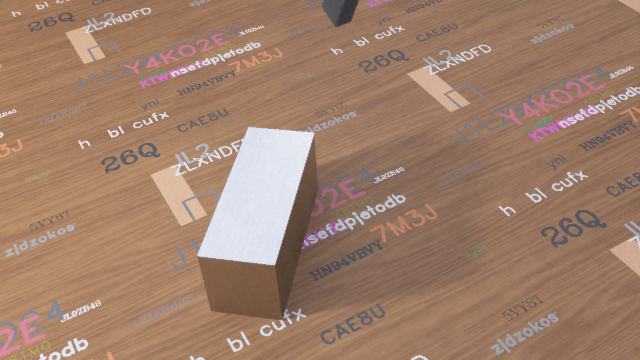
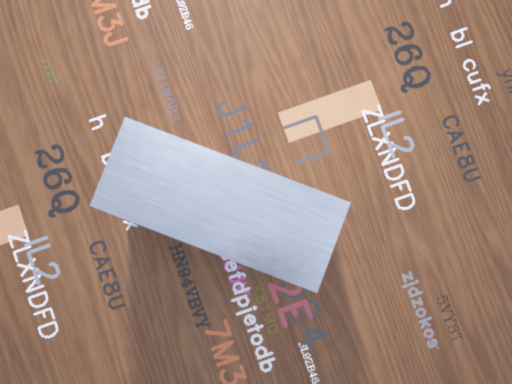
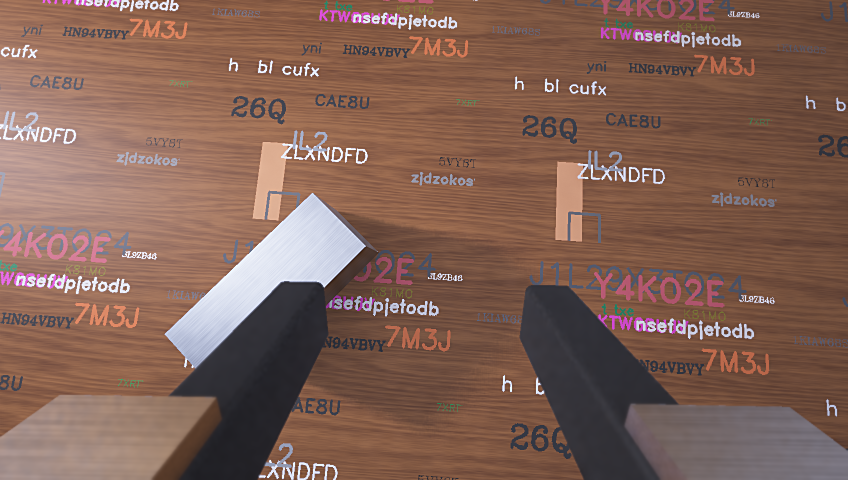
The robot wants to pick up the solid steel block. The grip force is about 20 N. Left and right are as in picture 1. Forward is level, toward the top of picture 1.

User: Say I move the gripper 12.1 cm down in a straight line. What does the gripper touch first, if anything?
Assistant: Nothing
